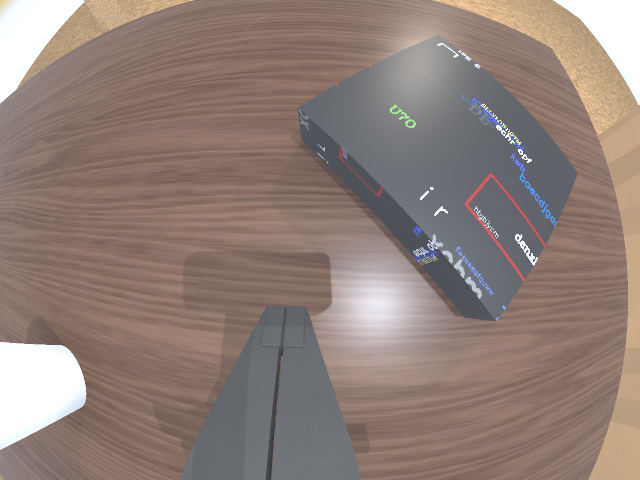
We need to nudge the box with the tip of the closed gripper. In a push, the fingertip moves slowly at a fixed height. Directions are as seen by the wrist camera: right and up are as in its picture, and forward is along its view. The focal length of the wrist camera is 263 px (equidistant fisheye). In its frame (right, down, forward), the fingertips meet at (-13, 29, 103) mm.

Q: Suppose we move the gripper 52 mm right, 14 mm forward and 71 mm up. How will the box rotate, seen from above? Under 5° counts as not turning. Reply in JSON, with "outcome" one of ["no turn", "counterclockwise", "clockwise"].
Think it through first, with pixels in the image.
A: The push goes from (286, 312) to (400, 152).
In the image, it goes mostly up.
The center of mass is at (462, 149). Projected to the push's height, it's at (467, 144).
The push's line passes left of the center of mass.
Pushing up, left of the center of mass, turns it clockwise.
Answer: {"outcome": "clockwise"}

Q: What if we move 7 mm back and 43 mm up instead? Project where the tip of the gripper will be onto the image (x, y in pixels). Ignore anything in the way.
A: (283, 201)

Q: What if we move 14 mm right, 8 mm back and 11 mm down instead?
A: (322, 344)
